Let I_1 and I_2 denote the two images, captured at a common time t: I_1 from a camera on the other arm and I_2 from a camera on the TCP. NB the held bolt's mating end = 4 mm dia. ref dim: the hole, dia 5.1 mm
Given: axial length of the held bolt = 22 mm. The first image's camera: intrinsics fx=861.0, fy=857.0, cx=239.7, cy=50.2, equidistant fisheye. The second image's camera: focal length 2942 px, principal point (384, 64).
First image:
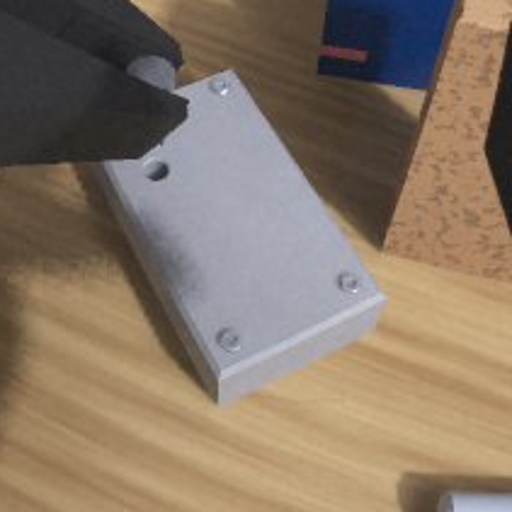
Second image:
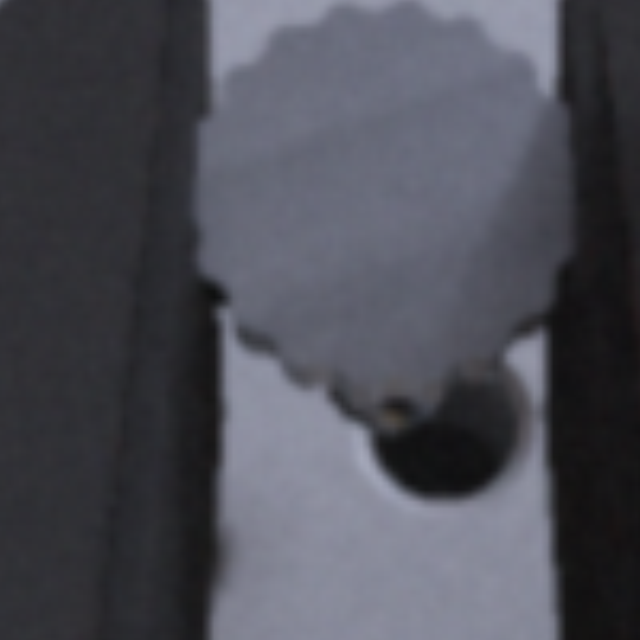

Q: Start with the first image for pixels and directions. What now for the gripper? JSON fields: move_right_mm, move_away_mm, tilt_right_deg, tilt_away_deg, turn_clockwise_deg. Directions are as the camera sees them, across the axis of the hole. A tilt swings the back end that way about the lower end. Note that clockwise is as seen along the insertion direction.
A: {"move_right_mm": -0.3, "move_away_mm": -1.9, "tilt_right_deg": 0, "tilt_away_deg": 0, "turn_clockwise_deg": 0}
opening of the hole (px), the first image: (155, 169)
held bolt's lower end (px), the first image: (155, 141)
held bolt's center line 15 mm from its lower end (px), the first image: (151, 96)
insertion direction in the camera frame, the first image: [-0.03, 0.66, 0.75]
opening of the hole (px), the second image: (443, 424)
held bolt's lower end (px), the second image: (384, 370)
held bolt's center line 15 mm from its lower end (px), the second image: (385, 254)
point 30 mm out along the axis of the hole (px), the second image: (467, 190)
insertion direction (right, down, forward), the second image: [0.00, 0.30, 0.95]
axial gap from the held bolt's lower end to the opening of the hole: 7.4 mm
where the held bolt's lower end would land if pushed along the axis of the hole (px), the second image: (384, 415)
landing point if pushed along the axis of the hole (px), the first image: (156, 161)
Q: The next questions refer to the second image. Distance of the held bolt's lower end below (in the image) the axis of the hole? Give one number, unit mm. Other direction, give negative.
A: -0.3
